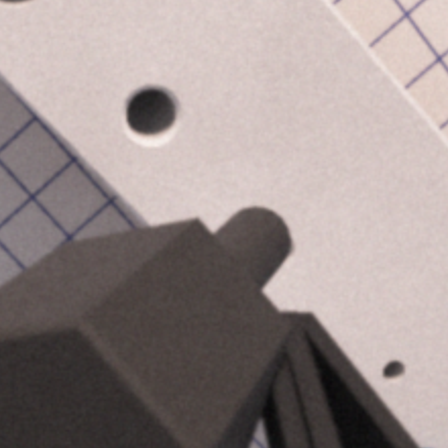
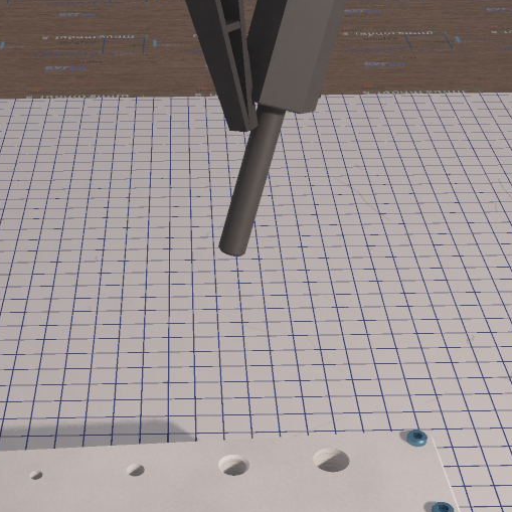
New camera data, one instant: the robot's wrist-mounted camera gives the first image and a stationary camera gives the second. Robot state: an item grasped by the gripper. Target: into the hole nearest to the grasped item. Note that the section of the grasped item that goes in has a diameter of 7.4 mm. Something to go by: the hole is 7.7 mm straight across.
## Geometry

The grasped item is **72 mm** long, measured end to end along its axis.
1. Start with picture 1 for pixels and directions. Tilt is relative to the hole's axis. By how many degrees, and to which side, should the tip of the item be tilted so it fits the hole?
21° to the left
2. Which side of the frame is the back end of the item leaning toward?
Left
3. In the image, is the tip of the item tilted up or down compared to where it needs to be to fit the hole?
down
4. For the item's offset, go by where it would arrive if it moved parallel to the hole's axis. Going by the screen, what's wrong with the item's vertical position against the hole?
It's high
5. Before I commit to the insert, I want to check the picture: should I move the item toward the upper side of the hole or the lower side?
Move it toward the lower side in the picture.
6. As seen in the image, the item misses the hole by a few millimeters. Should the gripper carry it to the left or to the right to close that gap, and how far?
To the left, 3.2 mm
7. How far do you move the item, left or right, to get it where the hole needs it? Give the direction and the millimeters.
3.2 mm left
